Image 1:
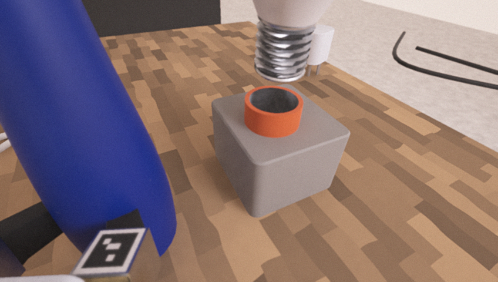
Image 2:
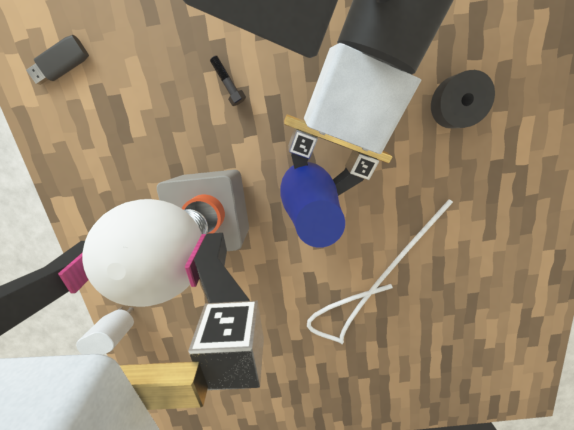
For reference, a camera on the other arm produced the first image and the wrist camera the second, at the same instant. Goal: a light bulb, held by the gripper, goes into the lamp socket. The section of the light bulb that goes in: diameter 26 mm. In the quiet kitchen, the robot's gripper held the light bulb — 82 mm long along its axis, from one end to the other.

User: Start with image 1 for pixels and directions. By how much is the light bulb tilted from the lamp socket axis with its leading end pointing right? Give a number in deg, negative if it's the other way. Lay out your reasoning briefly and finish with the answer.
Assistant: Leading end at (279, 69)
30 mm back along its center line: (289, 3)
If it were straight, that would be at (287, 1)
The difference has a component of 2.6 px right
At about 2.43 px/mm, that's 2.6 / 2.43 = 1.1 mm
Its back end leans asin(1.1 / 30) = 2° that way, so its leading end points left
Final answer: -2

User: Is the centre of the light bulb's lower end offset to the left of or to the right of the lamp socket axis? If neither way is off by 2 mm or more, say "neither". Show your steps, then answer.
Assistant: Leading end at (279, 69), lamp socket at (273, 99)
Gap along the axis ≈ 15.9 mm
Pushed straight in, it lands at (275, 97)
Its miss has a component of 1.5 px right
Scale that way ≈ 1.87 px/mm
Offset = 1.5 / 1.87 = 0.8 mm
Final answer: neither

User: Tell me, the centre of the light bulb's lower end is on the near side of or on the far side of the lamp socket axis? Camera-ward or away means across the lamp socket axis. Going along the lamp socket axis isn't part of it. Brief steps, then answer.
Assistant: Image 1: leading end at (279, 69), lamp socket at (273, 99)
Image 2: leading end at (190, 226), lamp socket at (200, 217)
Let g be the gap along the axis, d the offset away from image 1's camera, and s the offset to the right in image 1
s ≈ 0.8 mm
In image 1 it looks 14.9 mm out along the axis: 0.87 g + 0.5 d = 14.9
In image 2 it looks 9.0 mm out along the axis: 0.43 g + 0.84 d + 0.32 s = 9.0
Solving: g = 15.8 mm, d = 2.3 mm
Final answer: Far side

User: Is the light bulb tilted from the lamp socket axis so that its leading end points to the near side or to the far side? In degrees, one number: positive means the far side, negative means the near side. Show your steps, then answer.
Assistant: Leading end at (279, 69)
30 mm back along its center line: (289, 3)
If it were straight, that would be at (287, 1)
The difference has a component of 1.7 px to the near side
At about 0.49 px/mm, that's 1.7 / 0.49 = 3.5 mm
Its back end leans asin(3.5 / 30) = 7° that way, so its leading end points to the far side
Final answer: 7

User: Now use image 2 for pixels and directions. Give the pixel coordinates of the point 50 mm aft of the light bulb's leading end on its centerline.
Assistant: (156, 247)

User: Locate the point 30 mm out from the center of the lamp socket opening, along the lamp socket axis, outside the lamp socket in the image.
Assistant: (185, 231)

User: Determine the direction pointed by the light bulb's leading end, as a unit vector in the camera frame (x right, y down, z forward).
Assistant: [-0.02, -0.17, 0.99]

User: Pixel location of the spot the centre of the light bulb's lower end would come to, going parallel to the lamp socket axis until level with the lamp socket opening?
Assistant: (198, 219)

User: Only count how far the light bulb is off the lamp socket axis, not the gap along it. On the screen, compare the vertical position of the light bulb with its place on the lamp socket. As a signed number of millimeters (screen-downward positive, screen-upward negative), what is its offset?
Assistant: +1.6 mm
